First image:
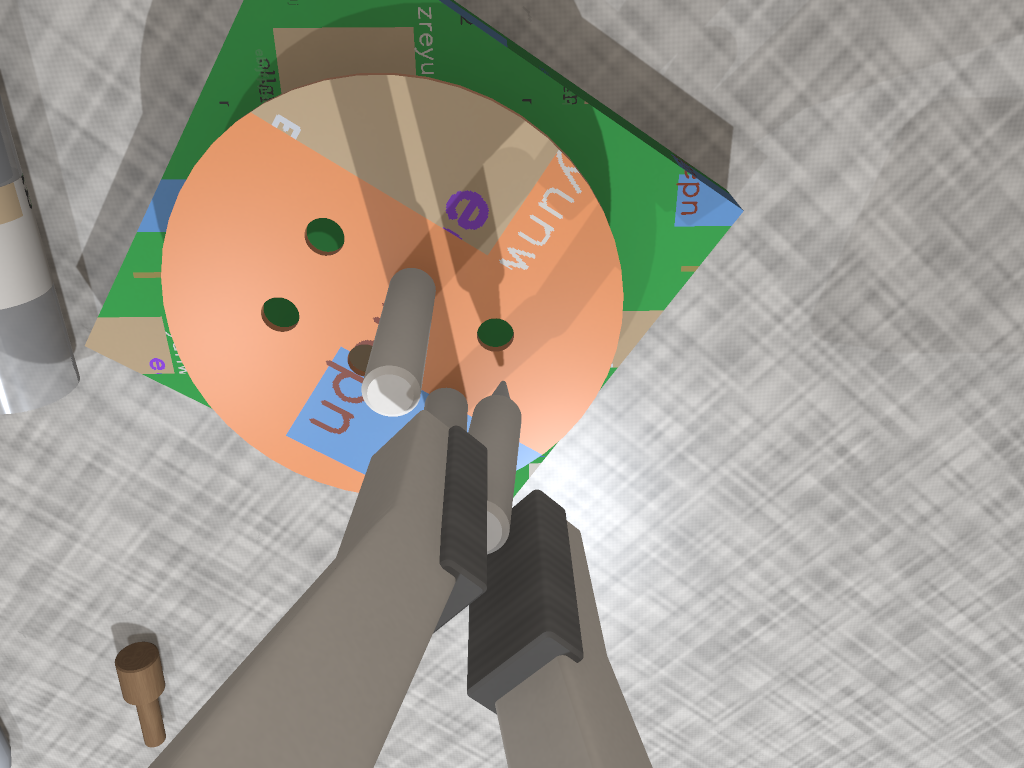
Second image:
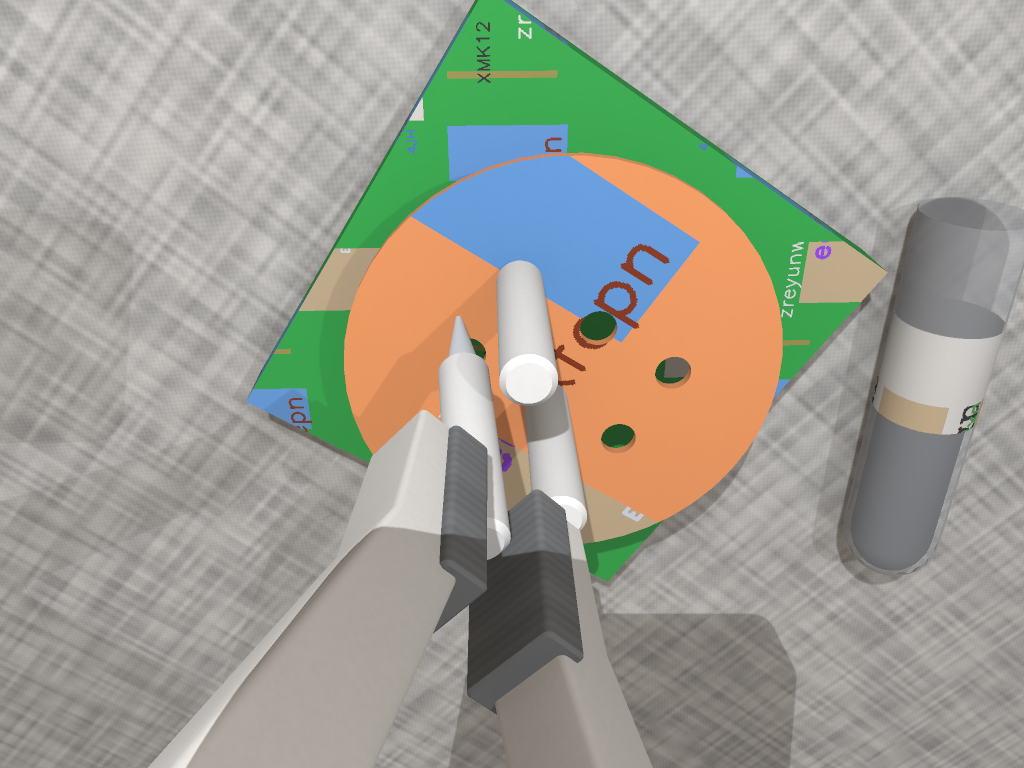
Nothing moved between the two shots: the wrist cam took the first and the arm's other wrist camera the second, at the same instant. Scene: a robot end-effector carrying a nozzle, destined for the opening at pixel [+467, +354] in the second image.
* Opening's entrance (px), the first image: (495, 335)
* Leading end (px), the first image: (503, 383)
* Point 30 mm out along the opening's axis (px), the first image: (495, 411)
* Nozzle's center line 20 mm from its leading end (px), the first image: (496, 421)
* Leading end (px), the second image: (458, 318)
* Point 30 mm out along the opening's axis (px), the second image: (464, 431)
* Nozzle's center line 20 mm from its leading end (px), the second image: (464, 379)
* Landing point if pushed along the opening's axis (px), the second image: (459, 312)
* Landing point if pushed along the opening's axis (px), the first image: (503, 376)

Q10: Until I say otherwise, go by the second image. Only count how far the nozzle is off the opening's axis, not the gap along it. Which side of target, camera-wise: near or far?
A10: Near.

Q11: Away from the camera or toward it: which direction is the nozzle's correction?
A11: Away from the camera.

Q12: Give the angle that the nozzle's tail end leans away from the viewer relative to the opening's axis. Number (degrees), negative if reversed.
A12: 8.4

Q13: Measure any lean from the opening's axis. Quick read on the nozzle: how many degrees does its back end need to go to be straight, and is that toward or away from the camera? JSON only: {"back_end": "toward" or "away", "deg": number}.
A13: {"back_end": "toward", "deg": 8.4}

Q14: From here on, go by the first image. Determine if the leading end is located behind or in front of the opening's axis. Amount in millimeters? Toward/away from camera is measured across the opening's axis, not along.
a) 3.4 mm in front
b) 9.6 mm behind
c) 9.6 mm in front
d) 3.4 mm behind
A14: b

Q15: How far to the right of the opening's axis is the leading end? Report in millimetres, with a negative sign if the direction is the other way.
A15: 1.5

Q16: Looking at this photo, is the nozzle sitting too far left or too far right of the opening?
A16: It's sitting too far right.
